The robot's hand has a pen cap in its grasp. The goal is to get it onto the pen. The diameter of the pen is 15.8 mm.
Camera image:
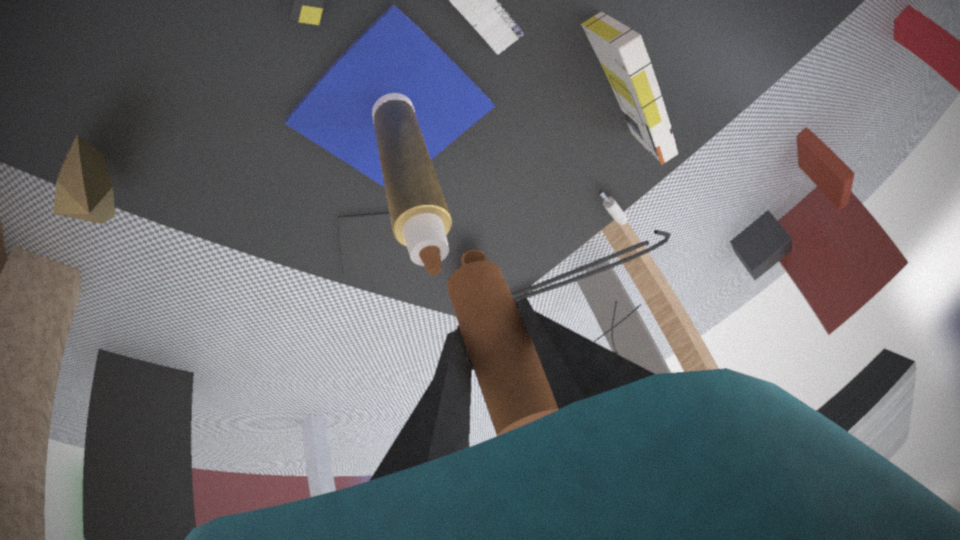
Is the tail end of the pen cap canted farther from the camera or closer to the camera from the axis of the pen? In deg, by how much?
Closer, 3.9 degrees

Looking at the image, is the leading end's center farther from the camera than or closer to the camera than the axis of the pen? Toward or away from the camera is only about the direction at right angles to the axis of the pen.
Farther

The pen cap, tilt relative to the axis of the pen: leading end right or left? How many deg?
Left, 1.2 degrees
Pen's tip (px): (434, 270)
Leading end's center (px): (474, 280)
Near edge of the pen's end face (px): (433, 266)
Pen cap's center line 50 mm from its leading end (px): (522, 404)
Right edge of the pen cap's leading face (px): (500, 271)
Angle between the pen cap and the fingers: 42.8 degrees
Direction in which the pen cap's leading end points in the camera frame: [-0.30, -0.71, 0.64]
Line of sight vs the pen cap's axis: 51.7 degrees
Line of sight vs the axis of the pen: 52.4 degrees
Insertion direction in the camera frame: [-0.29, -0.76, 0.58]
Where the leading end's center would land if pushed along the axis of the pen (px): (472, 275)
